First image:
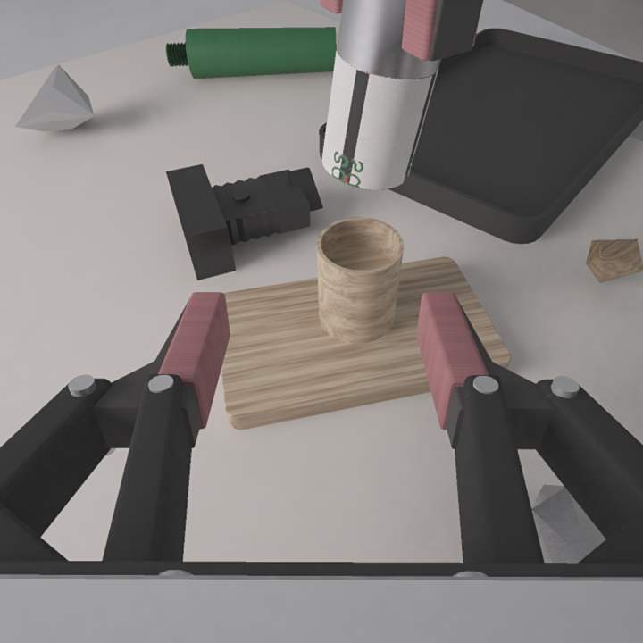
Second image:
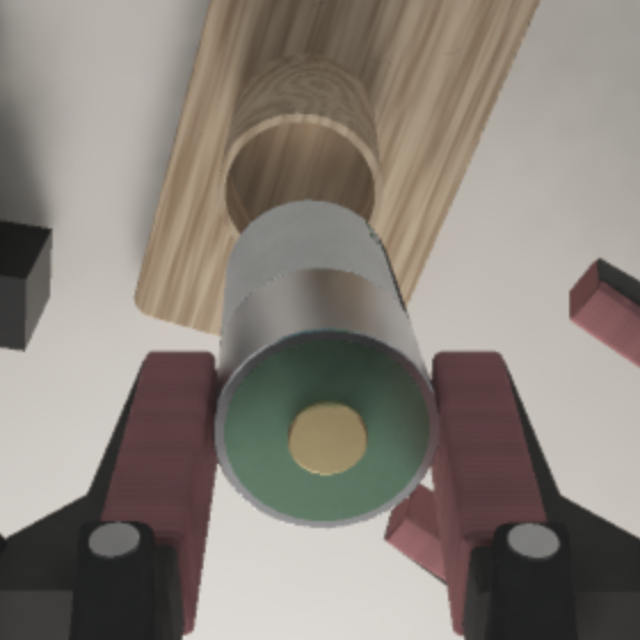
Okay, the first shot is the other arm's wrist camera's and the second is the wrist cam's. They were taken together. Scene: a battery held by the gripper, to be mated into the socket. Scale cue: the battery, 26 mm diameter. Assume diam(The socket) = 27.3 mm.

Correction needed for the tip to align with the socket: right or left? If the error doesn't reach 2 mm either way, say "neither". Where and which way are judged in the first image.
neither

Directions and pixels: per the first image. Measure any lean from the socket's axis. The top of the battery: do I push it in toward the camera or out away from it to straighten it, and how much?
In toward the camera, 2 degrees

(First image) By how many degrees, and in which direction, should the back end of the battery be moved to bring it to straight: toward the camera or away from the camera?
2°, toward the camera

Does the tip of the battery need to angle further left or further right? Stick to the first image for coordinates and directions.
Further right

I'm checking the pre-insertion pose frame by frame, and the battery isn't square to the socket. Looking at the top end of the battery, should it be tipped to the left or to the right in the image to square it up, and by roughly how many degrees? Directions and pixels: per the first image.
To the left, about 8°

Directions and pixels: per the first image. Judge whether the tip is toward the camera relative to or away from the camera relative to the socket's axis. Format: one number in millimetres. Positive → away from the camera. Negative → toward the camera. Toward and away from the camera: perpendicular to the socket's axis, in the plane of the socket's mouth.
-2

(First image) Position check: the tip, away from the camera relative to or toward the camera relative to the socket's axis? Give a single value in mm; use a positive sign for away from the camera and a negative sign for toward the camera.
-2
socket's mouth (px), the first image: [360, 243]
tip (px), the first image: [365, 165]
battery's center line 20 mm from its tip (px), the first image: [379, 98]
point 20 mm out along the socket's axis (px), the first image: [362, 194]
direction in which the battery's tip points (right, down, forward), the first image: [-0.12, 0.67, 0.74]
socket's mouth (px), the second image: [300, 195]
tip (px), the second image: [308, 281]
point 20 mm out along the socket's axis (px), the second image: [297, 243]
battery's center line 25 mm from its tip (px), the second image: [316, 345]
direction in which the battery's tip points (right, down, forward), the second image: [-0.05, -0.46, 0.89]
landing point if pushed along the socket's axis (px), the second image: [311, 200]
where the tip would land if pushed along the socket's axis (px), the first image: [361, 247]

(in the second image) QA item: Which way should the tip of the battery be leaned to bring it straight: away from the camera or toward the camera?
The tip should be leaned 7° toward the camera.

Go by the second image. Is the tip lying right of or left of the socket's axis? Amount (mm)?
2 mm right
